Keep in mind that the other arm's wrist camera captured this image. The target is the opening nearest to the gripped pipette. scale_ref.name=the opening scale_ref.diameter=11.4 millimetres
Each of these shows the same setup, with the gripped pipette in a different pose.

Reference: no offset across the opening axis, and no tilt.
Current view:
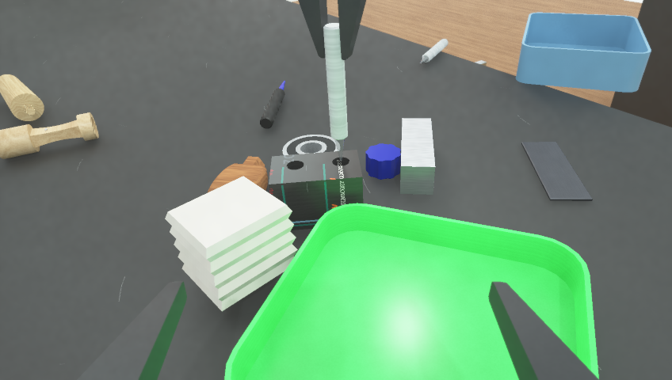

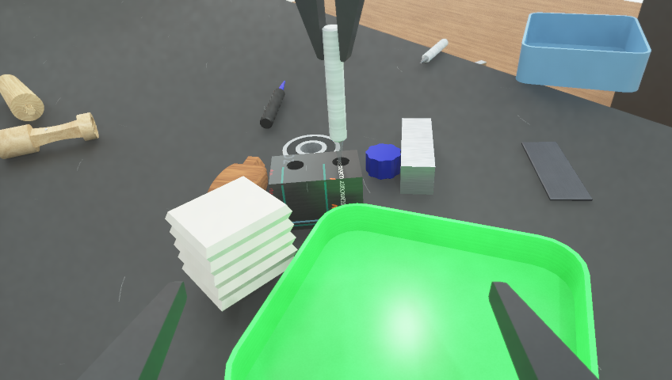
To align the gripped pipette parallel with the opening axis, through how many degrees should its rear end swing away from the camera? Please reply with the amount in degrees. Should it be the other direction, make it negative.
0
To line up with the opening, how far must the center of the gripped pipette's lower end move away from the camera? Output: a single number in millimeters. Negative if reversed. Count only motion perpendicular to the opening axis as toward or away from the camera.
+1.5
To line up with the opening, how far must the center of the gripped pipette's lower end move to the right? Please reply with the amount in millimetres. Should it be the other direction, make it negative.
+0.8

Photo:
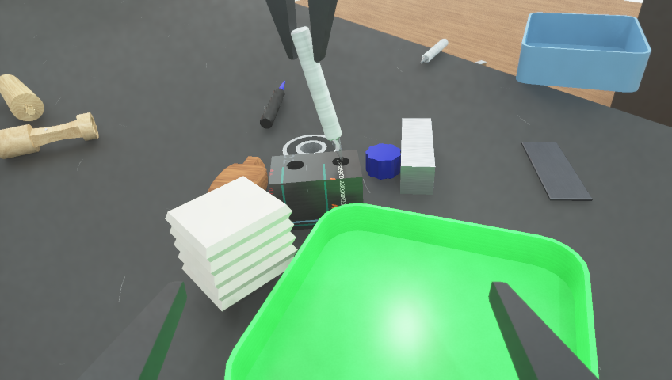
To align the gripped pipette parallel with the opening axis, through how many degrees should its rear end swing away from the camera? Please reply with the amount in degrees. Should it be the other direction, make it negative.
-6
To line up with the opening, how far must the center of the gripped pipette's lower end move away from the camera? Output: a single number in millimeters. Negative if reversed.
-0.3
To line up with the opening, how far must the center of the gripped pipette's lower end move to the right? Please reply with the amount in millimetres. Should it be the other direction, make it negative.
-0.9

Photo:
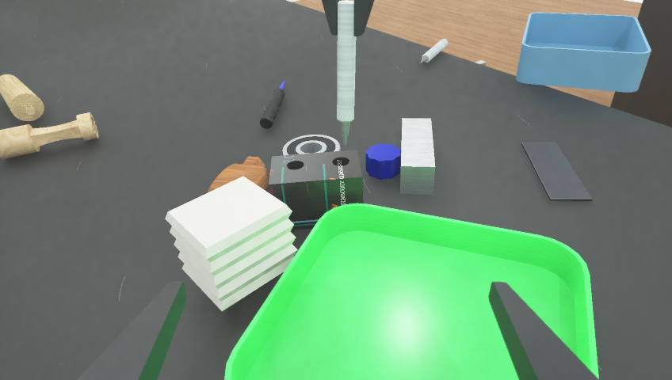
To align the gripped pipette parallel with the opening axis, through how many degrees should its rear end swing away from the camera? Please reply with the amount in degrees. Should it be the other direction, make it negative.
-8
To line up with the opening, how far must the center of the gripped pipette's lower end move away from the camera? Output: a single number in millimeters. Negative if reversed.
-0.4
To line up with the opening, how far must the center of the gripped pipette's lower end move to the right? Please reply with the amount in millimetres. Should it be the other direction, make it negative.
-3.2

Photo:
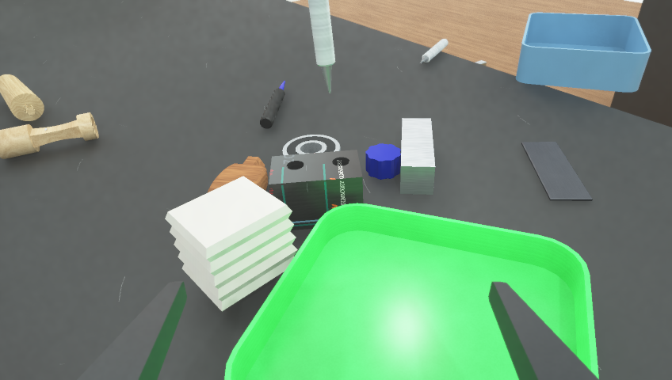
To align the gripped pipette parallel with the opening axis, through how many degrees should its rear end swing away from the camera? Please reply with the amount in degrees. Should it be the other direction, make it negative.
-2
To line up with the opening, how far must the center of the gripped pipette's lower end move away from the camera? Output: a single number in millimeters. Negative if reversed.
+2.9
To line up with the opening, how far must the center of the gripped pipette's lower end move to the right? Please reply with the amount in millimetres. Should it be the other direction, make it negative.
+4.2

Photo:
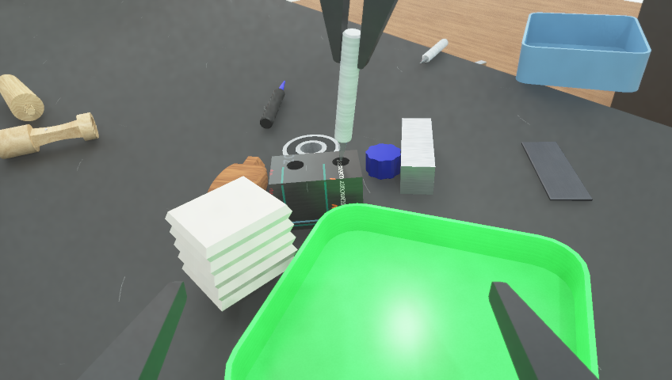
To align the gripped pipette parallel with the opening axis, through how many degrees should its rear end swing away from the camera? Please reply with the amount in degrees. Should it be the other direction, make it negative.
+9
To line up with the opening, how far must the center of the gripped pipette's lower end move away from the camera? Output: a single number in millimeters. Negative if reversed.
+1.4
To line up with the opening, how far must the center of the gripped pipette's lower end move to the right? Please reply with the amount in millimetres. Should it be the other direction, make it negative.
0.0

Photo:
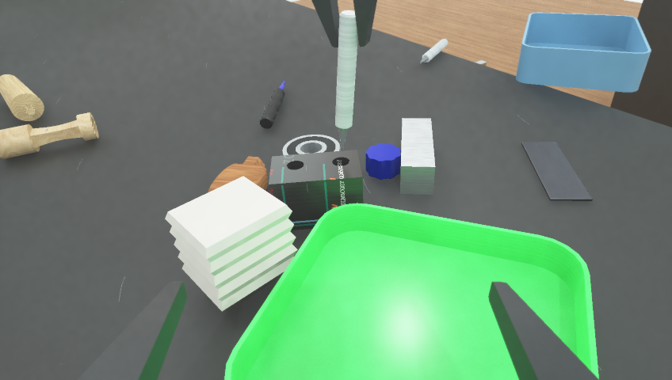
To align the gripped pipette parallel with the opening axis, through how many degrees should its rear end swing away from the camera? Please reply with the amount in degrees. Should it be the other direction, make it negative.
+3
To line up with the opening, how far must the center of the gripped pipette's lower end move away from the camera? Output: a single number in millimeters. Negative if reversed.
-3.0
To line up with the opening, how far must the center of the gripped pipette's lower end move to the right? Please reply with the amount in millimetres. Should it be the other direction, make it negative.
-1.3
